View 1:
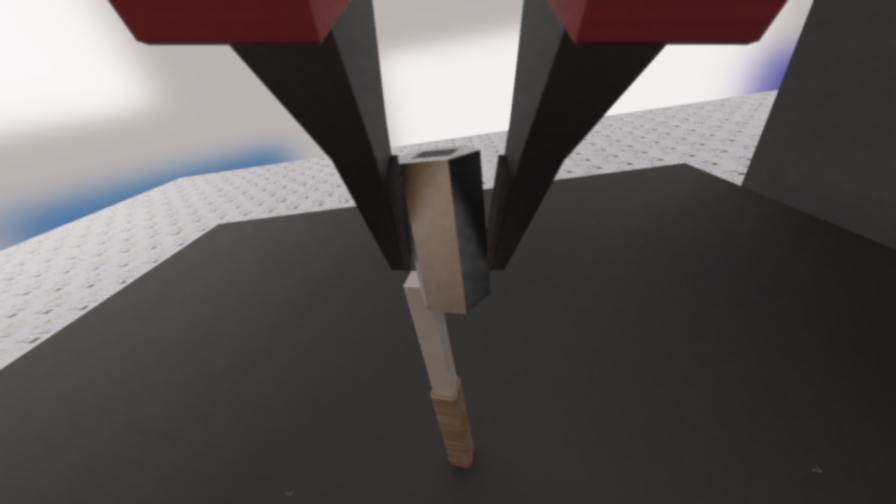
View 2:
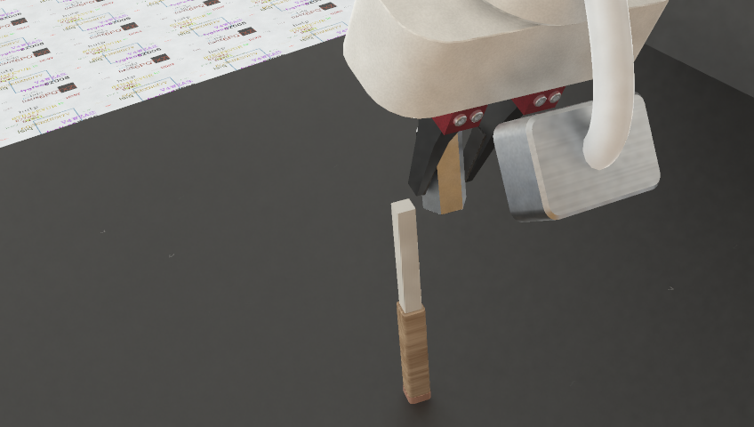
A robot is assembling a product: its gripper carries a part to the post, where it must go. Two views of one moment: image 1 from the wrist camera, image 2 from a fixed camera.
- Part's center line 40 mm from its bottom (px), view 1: (435, 154)
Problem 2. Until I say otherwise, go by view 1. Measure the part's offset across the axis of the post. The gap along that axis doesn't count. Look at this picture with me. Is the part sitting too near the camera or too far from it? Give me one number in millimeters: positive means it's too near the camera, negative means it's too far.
+18.5 mm
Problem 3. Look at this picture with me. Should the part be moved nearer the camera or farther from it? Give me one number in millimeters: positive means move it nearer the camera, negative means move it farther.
-18.5 mm
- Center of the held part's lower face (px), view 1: (454, 292)
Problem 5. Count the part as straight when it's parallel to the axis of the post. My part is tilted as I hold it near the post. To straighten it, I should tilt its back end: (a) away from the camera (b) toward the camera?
b
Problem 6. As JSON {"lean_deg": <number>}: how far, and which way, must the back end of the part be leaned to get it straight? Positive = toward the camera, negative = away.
{"lean_deg": 5}
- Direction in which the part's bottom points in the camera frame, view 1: [0.12, 0.89, 0.45]
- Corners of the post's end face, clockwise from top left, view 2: (390, 203), (408, 198), (415, 208), (397, 213)
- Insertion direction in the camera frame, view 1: [0.14, 0.84, 0.52]
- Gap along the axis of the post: 0.55 cm
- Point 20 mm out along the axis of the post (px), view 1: (407, 229)
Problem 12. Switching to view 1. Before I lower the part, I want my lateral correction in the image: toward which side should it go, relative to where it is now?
The left.
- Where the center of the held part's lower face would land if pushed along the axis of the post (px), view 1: (457, 306)
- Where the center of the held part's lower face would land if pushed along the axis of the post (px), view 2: (445, 212)
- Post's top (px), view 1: (419, 278)
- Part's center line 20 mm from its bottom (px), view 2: (441, 165)
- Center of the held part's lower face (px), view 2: (444, 203)
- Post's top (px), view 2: (403, 206)
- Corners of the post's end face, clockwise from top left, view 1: (411, 270), (435, 271), (428, 287), (403, 286)
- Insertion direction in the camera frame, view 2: [0.08, 0.81, 0.59]
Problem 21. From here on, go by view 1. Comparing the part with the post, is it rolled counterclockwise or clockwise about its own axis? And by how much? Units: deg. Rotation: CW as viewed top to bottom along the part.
Clockwise, 1 degree
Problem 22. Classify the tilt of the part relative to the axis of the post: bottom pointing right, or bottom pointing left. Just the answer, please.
Left
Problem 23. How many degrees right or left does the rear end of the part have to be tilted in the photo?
2° left.
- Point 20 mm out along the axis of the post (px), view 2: (400, 171)
